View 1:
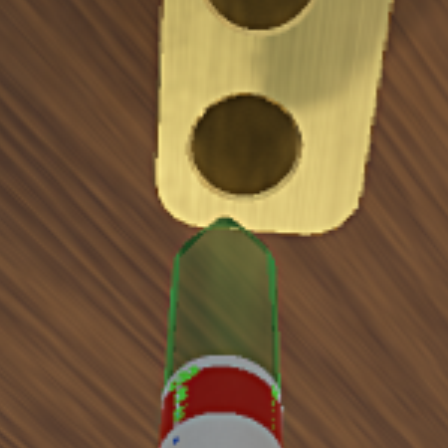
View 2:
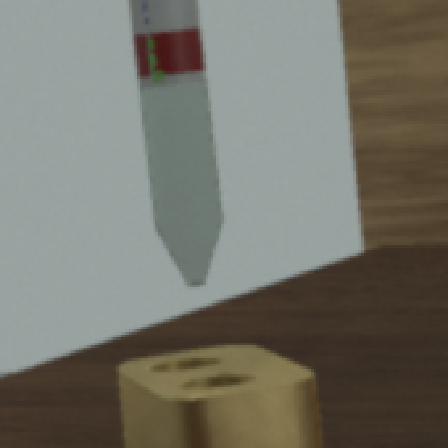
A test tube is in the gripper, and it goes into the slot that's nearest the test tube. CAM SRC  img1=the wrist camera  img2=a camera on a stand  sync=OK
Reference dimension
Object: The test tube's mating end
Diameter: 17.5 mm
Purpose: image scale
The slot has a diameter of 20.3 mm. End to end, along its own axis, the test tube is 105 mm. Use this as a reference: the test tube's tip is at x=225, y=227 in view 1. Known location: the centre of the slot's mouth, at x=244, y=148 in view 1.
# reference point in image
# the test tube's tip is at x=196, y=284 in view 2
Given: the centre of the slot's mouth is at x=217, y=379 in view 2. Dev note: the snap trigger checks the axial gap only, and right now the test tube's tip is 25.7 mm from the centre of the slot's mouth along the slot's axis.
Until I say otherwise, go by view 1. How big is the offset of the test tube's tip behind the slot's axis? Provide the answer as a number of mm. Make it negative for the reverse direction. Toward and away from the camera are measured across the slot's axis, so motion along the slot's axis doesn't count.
2

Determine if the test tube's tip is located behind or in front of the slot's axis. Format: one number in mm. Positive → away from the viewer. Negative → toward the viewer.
2

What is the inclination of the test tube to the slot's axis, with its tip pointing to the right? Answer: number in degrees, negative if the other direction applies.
0.8

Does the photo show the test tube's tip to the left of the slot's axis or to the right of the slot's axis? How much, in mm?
left, 4 mm

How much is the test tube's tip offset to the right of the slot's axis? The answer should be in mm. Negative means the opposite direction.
-4

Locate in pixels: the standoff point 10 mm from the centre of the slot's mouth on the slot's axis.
x=245, y=173

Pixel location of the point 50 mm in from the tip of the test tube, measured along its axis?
x=221, y=395

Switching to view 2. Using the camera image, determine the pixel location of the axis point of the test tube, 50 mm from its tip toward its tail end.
x=173, y=92

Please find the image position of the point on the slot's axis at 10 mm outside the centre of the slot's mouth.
x=213, y=341

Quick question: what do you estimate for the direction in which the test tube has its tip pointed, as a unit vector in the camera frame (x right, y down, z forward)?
[0.11, 0.99, 0.02]

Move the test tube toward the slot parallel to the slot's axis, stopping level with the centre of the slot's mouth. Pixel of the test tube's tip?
x=206, y=383

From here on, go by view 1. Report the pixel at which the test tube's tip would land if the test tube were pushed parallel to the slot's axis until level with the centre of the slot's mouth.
x=224, y=159
